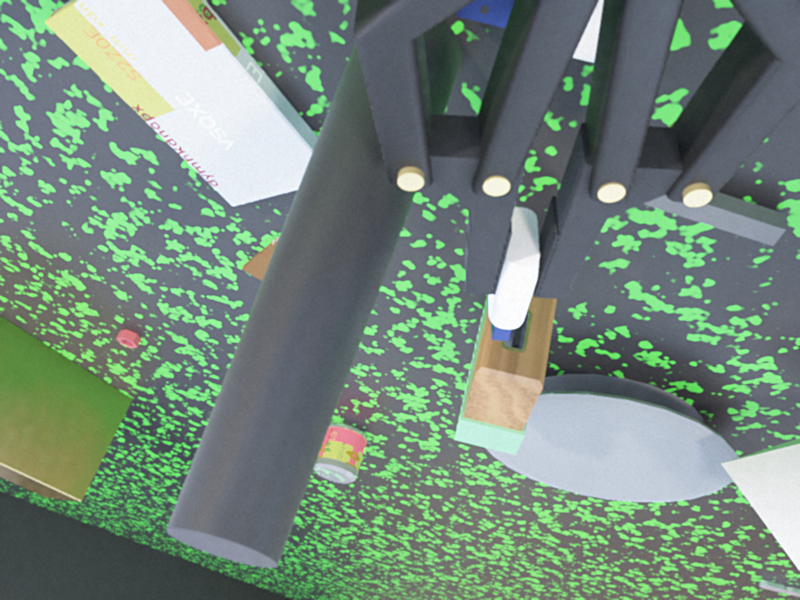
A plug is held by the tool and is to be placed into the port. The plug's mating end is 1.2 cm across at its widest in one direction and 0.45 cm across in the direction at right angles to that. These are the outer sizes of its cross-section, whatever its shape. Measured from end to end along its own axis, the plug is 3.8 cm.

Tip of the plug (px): [499, 320]
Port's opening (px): [517, 329]
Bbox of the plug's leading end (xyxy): [490, 300, 508, 341]
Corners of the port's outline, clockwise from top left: [511, 309], [529, 312], [522, 349], [504, 345]
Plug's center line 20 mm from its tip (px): [510, 279]
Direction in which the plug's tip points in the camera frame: [0.00, 0.51, 0.86]
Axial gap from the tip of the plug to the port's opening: 15.9 mm
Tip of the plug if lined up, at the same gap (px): [527, 300]
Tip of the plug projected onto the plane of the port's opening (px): [491, 348]
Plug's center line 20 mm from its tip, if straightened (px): [511, 278]
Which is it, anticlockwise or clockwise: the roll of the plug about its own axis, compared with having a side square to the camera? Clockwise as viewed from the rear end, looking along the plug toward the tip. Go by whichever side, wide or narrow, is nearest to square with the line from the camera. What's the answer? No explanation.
Anticlockwise
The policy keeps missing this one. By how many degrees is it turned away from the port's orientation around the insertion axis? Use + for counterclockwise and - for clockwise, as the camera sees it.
11°
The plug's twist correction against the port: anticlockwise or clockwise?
The twist correction is clockwise.
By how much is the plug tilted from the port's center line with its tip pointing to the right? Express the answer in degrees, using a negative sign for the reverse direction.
+1
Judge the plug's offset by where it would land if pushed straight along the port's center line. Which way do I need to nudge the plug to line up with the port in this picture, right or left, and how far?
Right, 5.3 mm
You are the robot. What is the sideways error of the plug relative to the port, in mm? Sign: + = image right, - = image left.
-5.3 mm
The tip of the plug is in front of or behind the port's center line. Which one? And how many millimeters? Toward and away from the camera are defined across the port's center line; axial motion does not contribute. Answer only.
8.9 mm in front
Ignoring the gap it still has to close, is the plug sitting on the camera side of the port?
Yes
